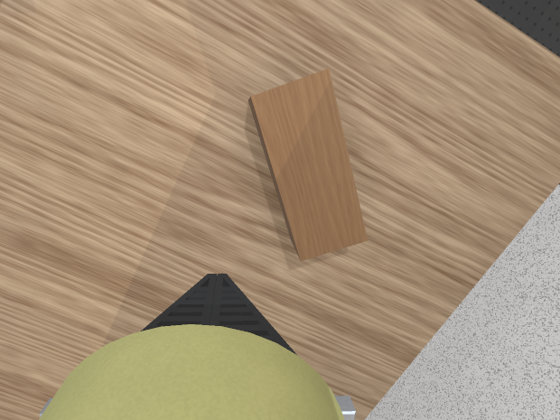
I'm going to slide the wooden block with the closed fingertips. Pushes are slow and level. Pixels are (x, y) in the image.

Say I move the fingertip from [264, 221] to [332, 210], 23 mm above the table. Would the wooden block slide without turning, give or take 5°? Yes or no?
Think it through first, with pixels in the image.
In the image, it goes mostly right.
The center of mass is at [306, 169].
The push's line passes below the center of mass.
Pushing right, below the center of mass, turns it counterclockwise.
Answer: No
